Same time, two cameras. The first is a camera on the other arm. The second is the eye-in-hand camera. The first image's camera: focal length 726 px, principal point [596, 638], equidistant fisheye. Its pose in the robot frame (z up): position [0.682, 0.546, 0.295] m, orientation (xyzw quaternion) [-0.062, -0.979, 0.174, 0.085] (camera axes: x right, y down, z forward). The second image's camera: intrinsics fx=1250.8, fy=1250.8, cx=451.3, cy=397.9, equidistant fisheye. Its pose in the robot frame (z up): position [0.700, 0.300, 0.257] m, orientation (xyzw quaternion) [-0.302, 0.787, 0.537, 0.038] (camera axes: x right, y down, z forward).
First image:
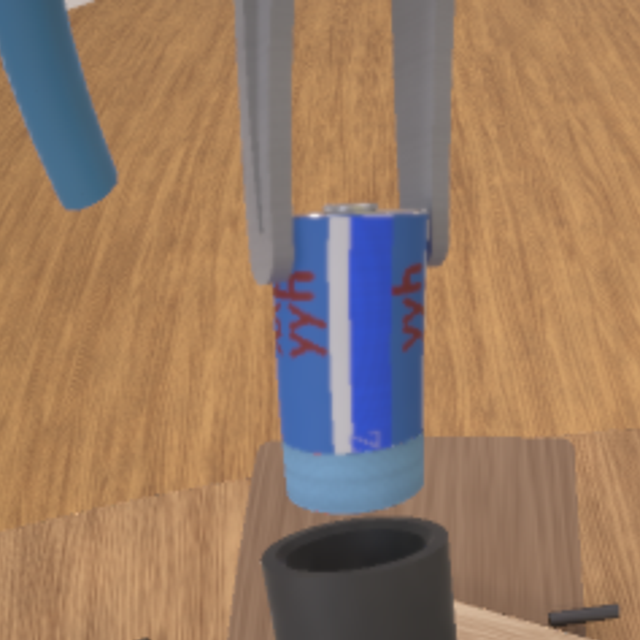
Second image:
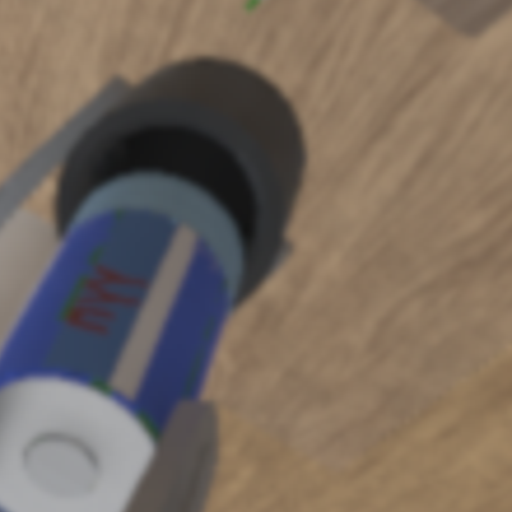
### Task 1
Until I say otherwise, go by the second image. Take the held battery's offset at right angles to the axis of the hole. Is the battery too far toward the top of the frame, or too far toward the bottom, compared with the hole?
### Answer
Too far toward the bottom
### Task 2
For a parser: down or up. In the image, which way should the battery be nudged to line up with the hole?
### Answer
up
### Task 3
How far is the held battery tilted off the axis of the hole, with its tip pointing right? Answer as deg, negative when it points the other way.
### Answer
3
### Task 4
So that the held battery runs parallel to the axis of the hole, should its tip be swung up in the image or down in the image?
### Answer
Down
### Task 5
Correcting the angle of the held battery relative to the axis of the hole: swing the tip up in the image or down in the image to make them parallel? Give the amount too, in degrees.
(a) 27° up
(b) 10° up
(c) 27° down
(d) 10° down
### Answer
d
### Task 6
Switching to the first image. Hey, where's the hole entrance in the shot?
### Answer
[354, 543]
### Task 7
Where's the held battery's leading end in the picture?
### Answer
[355, 485]
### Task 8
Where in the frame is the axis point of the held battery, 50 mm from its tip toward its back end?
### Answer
[350, 211]
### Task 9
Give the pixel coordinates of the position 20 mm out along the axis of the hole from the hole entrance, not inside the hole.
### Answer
[343, 441]
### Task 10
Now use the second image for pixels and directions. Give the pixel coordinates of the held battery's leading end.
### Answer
[156, 252]
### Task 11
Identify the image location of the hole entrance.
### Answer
[167, 215]
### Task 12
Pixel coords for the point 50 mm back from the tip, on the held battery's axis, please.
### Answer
[62, 463]
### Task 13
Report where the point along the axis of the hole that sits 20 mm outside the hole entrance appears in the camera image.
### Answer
[141, 256]
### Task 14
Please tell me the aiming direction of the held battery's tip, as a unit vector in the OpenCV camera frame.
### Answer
[0.03, -0.58, 0.82]
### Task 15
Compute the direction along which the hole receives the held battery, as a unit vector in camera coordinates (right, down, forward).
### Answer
[-0.03, -0.42, 0.91]
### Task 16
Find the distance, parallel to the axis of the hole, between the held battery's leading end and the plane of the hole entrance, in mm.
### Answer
11.7 mm
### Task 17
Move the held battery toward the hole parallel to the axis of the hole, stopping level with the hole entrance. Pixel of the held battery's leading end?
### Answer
[171, 229]
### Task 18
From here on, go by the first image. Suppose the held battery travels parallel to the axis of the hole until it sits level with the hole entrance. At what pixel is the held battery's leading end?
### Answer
[361, 545]
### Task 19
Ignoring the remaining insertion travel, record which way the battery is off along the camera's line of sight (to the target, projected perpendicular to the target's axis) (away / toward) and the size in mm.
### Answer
Toward, 1.8 mm
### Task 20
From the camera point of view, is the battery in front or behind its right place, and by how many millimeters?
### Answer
In front, 1.8 mm
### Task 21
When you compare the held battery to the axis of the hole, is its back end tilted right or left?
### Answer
Right
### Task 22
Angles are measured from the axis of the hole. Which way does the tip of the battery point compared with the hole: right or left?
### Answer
Left
